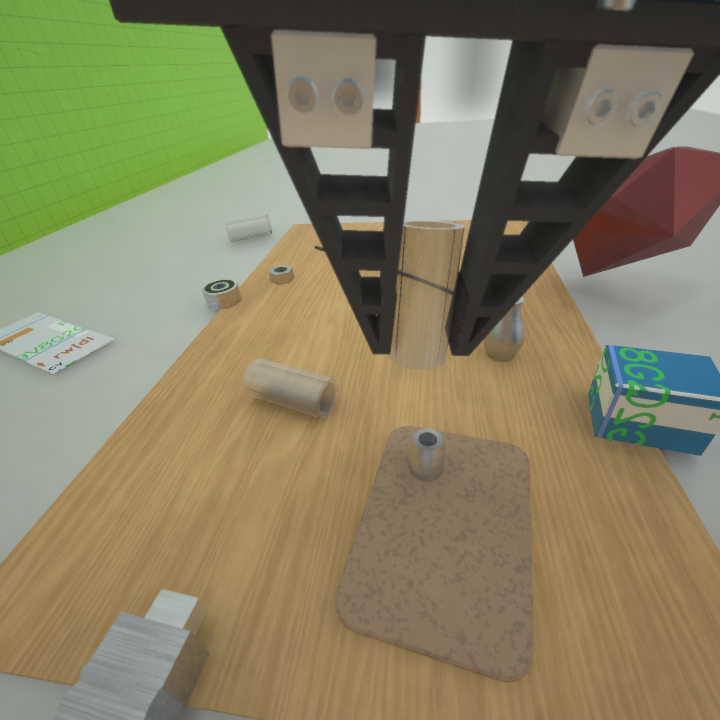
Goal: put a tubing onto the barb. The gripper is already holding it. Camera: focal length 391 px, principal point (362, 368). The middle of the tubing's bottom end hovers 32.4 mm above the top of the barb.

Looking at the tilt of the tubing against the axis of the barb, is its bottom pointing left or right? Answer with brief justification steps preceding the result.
Bottom at (416, 356)
30 mm back along its center line: (426, 263)
If it were straight, that would be at (418, 269)
The difference has a component of 7.3 px right
At about 3.57 px/mm, that's 7.3 / 3.57 = 2.0 mm
Its upper end leans asin(2.0 / 30) = 4° that way, so its bottom points left
So: Left

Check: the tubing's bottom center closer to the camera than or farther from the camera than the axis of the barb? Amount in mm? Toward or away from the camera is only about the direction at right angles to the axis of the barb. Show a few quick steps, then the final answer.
Bottom at (416, 356), barb at (427, 439)
Gap along the axis ≈ 32.4 mm
Pushed straight on, it lands at (415, 426)
Its miss has a component of 11.8 px farther from the camera
Scale that way ≈ 2.01 px/mm
Offset = 11.8 / 2.01 = 5.9 mm
So: Farther, 5.9 mm

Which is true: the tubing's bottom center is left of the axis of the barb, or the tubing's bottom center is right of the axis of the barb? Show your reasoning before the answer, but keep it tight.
Bottom at (416, 356), barb at (427, 439)
Gap along the axis ≈ 32.4 mm
Pushed straight on, it lands at (415, 426)
Its miss has a component of 12.8 px left
Scale that way ≈ 2.75 px/mm
Offset = 12.8 / 2.75 = 4.7 mm
So: Left

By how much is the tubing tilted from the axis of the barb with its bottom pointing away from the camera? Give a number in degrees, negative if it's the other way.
-11

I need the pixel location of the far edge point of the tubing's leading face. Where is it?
(417, 345)

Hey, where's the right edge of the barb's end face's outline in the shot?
(442, 440)

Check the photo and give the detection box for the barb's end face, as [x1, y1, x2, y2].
[412, 428, 442, 450]

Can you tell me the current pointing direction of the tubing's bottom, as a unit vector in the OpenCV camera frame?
[-0.03, 0.89, 0.45]
